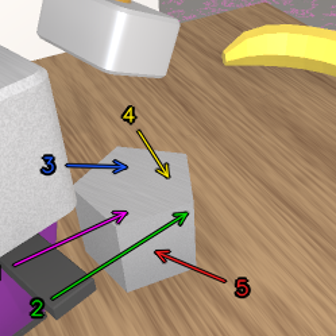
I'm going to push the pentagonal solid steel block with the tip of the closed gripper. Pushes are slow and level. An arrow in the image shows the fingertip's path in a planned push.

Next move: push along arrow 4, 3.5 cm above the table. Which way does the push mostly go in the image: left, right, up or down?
down

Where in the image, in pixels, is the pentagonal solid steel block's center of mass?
(141, 215)

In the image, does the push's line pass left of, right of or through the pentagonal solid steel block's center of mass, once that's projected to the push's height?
Right of it

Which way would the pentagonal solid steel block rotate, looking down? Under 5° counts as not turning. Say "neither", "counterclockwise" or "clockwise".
clockwise
